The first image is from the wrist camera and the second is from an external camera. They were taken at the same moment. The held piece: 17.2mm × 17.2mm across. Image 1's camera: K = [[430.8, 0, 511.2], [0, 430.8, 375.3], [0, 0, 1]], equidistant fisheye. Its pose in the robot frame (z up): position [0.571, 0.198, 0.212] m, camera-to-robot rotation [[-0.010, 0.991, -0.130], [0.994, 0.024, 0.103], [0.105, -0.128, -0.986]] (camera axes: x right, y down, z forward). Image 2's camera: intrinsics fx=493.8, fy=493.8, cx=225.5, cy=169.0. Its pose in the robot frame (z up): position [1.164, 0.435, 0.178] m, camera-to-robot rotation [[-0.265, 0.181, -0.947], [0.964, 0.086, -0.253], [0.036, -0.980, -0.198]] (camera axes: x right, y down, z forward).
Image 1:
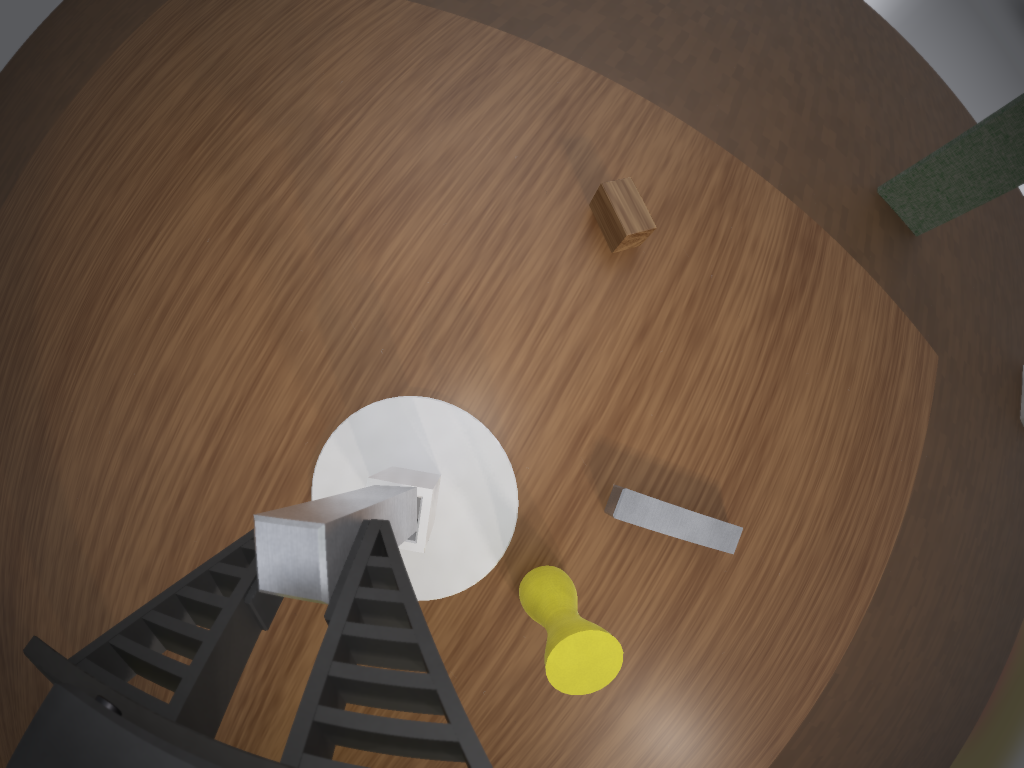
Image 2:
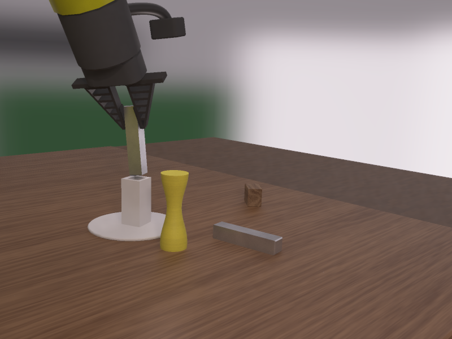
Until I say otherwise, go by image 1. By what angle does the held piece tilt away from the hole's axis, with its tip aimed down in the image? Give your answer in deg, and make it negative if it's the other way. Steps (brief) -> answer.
Tip at [396, 507]
50 mm back along its center line: [350, 530]
If it were straight, that would be at [368, 537]
The difference has a component of 6.0 px up in the image
At about 3.42 px/mm, that's 6.0 / 3.42 = 1.8 mm
Its rear end leans asin(1.8 / 50) = 2° that way, so its tip points down in the image
=> 2
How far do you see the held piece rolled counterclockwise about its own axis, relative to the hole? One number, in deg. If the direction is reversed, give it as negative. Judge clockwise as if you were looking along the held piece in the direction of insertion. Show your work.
Across its tip, its midline runs from [396, 488] to [396, 525]
Matched to the hole, that would run from [399, 488] to [393, 525]
So it's rolled about 9° counterclockwise
=> 9
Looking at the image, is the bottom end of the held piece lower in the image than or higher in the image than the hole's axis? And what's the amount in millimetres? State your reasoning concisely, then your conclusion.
Tip at [396, 507], hole at [395, 515]
Gap along the axis ≈ 3.6 mm
Pushed straight in, it lands at [397, 505]
Its miss has a component of 10.2 px up in the image
Scale that way ≈ 2.43 px/mm
Offset = 10.2 / 2.43 = 4.2 mm
=> 4.2 mm higher
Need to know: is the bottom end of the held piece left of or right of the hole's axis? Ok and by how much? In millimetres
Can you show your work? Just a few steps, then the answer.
Tip at [396, 507], hole at [395, 515]
Gap along the axis ≈ 3.6 mm
Pushed straight in, it lands at [397, 505]
Its miss has a component of 2.6 px right
Scale that way ≈ 2.45 px/mm
Offset = 2.6 / 2.45 = 1.1 mm
=> 1.1 mm right
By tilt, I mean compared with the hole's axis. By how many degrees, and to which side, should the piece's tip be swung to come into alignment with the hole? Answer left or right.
6 degrees, left
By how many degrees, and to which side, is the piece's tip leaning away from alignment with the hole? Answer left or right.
6 degrees, right
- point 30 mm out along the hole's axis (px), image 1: [381, 532]
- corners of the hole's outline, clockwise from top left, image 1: [376, 489], [420, 498], [414, 541], [370, 533]
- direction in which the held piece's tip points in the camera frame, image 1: [0.00, 0.16, 0.99]
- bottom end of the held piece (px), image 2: [138, 174]
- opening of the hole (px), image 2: [136, 177]
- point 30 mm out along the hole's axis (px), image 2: [136, 154]
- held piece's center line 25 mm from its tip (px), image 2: [137, 155]
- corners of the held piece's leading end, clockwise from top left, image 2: [130, 175], [135, 173], [146, 173], [141, 175]
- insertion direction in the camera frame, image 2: [-0.04, 0.98, 0.20]
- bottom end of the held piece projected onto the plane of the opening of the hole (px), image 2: [138, 177]
